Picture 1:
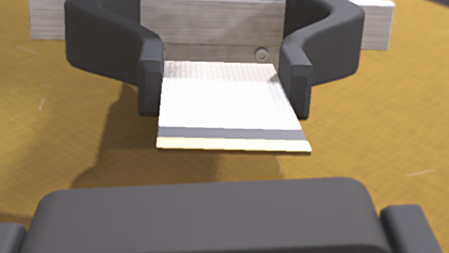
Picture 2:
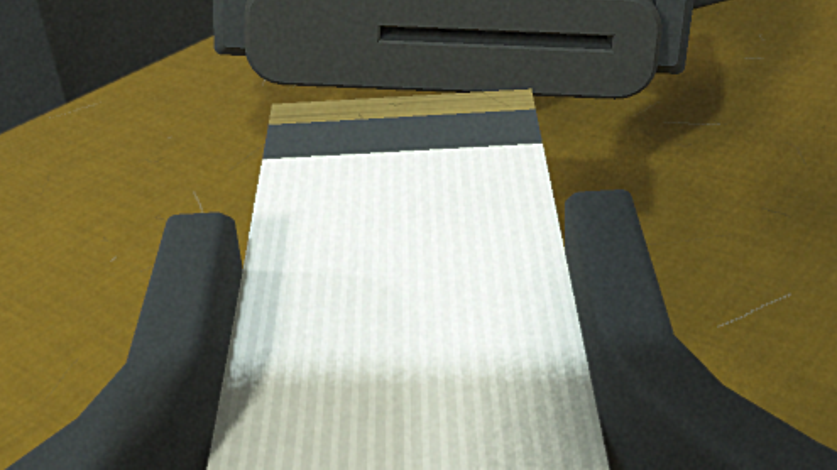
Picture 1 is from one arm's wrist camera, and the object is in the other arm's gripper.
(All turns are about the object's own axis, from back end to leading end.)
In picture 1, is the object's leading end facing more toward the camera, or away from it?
toward
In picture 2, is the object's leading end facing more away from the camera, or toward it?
away
